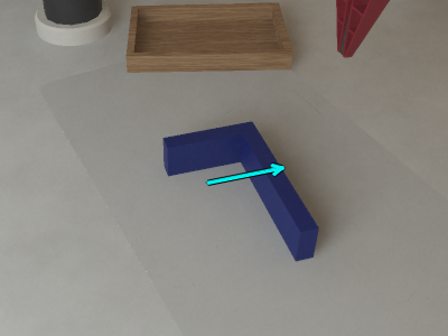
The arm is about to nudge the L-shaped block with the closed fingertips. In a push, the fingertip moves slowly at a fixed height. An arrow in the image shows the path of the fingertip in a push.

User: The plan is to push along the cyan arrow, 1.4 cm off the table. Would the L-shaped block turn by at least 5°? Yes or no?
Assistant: No

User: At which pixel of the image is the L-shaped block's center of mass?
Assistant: (247, 173)

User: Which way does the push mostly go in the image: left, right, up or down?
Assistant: right

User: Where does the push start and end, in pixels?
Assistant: From (208, 182) to (282, 168)
